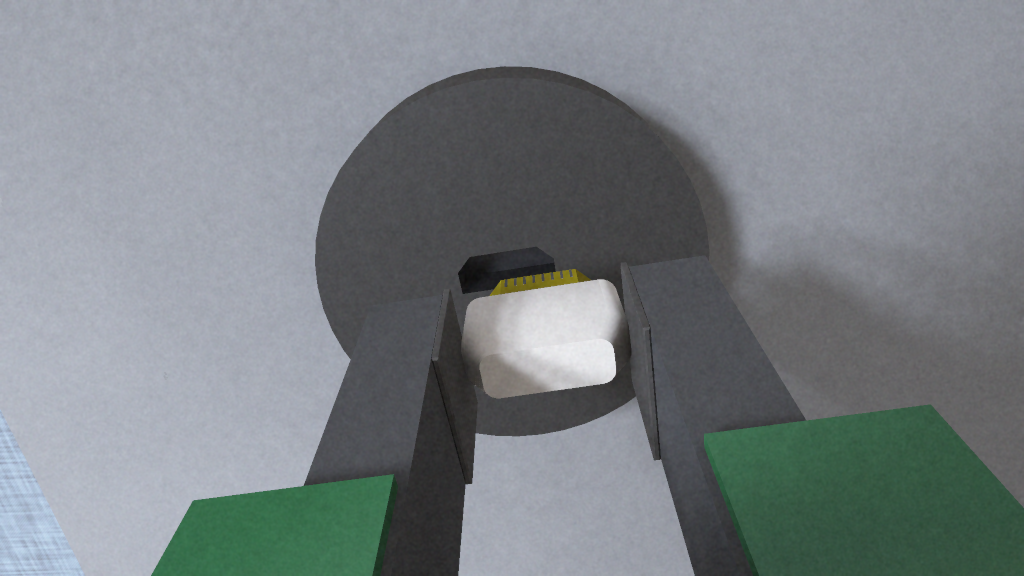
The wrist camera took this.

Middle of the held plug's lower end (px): (541, 292)
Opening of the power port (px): (506, 269)
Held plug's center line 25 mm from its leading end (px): (546, 354)
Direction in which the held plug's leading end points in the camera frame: [0.00, -0.39, 0.92]
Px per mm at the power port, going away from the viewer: 4.1
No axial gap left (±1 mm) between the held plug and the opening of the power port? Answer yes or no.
No
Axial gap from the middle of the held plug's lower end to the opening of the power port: 17.3 mm
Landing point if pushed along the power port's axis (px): (537, 257)
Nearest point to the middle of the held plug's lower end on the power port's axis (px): (505, 305)
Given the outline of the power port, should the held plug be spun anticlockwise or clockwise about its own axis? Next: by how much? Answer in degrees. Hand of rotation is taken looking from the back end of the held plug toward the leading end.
0°
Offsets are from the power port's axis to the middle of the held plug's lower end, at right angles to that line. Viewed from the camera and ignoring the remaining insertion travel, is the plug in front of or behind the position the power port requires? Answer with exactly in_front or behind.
in_front
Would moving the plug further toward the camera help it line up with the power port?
No
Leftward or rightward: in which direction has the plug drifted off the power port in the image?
Rightward
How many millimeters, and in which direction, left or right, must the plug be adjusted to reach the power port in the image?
7.1 mm, left
